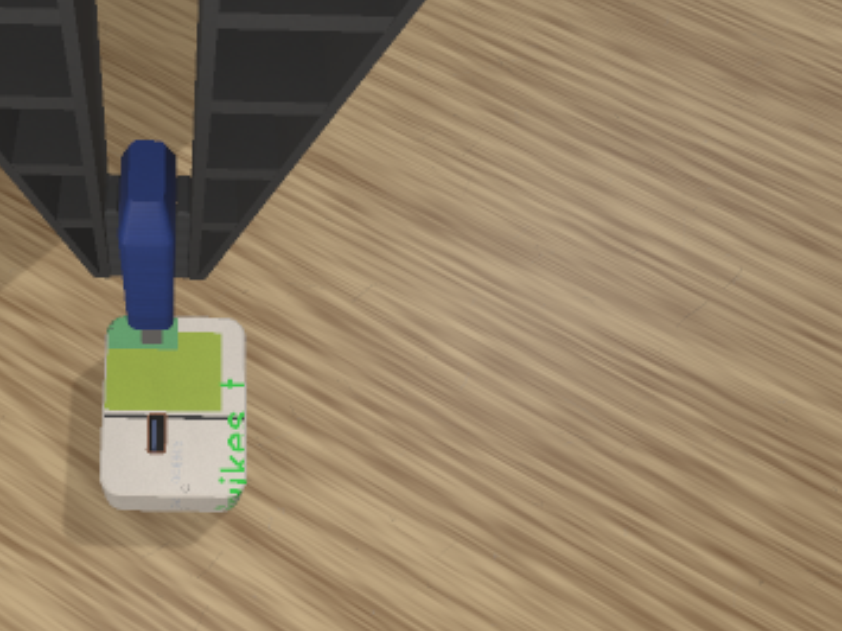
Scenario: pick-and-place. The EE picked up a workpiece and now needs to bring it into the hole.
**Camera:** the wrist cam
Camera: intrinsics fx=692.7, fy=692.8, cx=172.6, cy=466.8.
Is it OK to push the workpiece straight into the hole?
Yes. It's lined up and straight, so push it straight in.
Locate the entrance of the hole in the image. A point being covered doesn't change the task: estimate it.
(156, 433)
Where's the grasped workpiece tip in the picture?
(152, 319)
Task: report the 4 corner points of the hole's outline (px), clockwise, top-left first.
(149, 414), (164, 415), (164, 451), (148, 451)
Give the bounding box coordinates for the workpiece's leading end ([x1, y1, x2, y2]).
[141, 294, 163, 344]
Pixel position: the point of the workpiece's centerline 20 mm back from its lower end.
(150, 267)
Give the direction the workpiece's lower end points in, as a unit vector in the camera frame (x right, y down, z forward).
[-0.01, 0.28, 0.96]
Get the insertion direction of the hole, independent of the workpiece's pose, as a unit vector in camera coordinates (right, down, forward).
[-0.01, 0.28, 0.96]
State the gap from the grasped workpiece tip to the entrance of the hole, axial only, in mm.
74.0
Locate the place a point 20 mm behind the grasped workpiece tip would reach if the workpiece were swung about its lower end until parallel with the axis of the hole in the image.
(150, 267)
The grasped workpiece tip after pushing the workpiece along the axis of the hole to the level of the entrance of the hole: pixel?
(157, 432)
